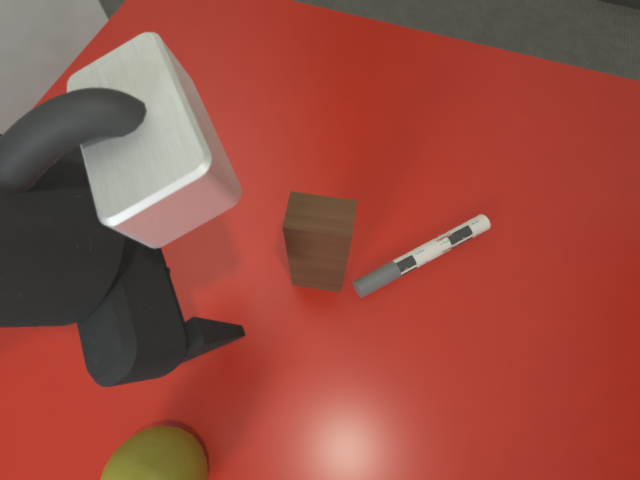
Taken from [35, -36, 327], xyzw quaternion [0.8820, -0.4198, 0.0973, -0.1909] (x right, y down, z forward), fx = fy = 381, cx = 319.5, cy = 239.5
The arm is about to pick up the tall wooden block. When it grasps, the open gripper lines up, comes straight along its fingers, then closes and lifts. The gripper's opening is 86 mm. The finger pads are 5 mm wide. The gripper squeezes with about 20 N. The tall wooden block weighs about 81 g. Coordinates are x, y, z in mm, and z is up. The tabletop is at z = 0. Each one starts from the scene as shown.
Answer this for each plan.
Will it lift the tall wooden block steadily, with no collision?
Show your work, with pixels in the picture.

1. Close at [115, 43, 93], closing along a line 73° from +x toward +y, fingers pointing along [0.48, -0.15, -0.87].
Open fingertips: [266, 189] and [334, 284]
Their height above the table: 93 mm
Way in: clear.
The fingers overlap it by 24 mm from their tips.
They meet a corner or a slope.
That's too steep for friction to hold.
Answer: No

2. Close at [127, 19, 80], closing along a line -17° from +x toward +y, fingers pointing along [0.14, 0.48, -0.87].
Open fingertips: [285, 282] and [385, 219]
Their height above the table: 80 mm
Way in: clear.
The fingers overlap it by 23 mm from their tips.
They meet a corner or a slope.
That's too steep for friction to hold.
Answer: No
